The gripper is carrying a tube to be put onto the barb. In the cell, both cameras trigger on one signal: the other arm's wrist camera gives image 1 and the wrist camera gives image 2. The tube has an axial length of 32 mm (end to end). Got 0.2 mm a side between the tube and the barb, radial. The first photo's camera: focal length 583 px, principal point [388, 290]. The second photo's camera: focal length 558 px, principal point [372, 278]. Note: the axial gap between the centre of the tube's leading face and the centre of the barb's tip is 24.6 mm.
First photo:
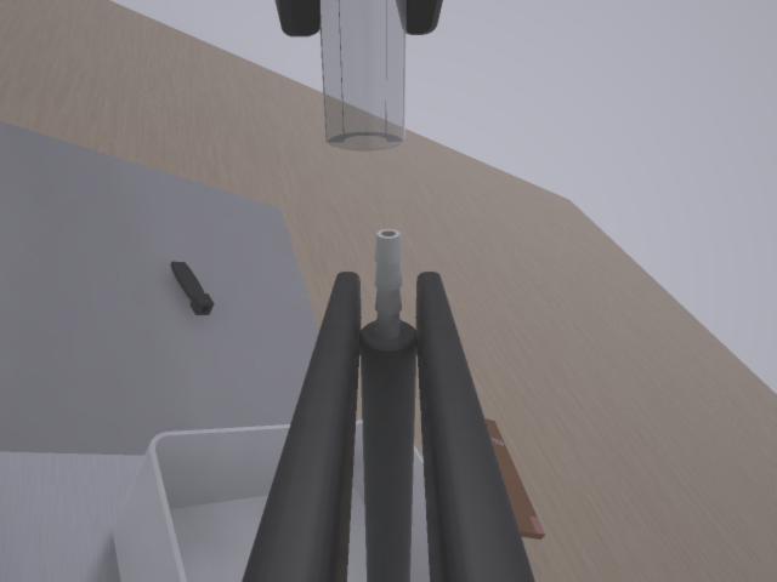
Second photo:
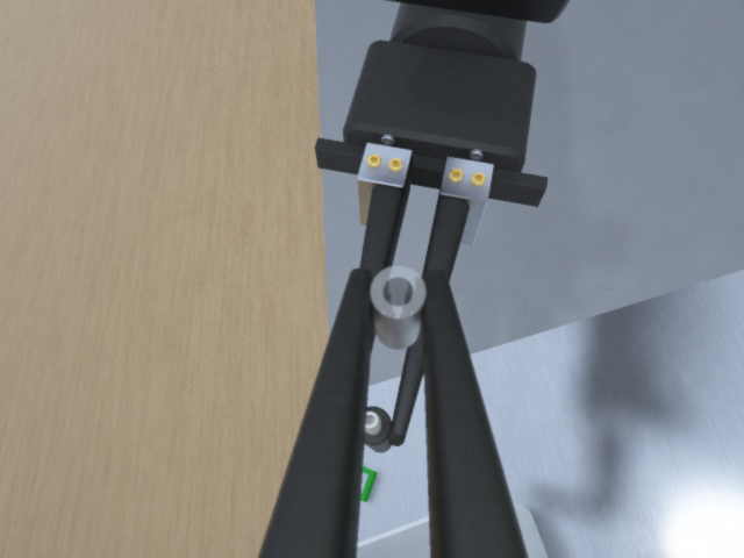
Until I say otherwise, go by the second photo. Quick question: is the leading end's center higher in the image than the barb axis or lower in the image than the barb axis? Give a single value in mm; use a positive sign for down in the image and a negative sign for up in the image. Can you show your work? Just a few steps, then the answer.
Leading end at [397, 328], barb at [369, 419]
Gap along the axis ≈ 24.6 mm
Pushed straight on, it lands at [397, 347]
Its miss has a component of 72.6 px up in the image
Scale that way ≈ 3.37 px/mm
Offset = 72.6 / 3.37 = 21.5 mm
Answer: -21.5
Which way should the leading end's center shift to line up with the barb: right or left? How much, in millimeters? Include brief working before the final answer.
Leading end at [397, 328], barb at [369, 419]
Gap along the axis ≈ 24.6 mm
Pushed straight on, it lands at [397, 347]
Its miss has a component of 27.7 px right
Scale that way ≈ 3.34 px/mm
Offset = 27.7 / 3.34 = 8.3 mm
Answer: 8.3 mm left
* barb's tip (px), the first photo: [388, 233]
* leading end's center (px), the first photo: [365, 140]
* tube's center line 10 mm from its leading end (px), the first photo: [363, 68]
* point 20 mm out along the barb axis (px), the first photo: [388, 134]
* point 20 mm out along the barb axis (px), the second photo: [366, 413]
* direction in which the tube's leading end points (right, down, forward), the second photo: [0.04, 0.32, 0.95]
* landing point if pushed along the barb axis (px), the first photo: [368, 287]
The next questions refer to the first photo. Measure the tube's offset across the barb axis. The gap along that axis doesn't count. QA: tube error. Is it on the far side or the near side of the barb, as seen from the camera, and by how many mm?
Near side, 22.8 mm
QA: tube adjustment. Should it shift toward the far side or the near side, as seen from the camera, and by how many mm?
Far side, 22.8 mm
